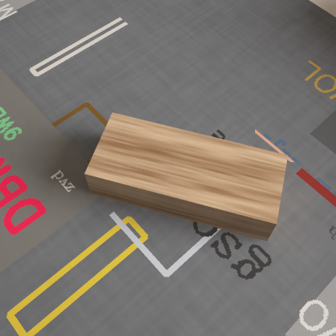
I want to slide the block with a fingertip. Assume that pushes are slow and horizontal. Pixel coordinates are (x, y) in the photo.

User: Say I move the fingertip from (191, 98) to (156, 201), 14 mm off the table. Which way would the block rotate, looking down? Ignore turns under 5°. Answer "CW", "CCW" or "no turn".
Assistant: CCW
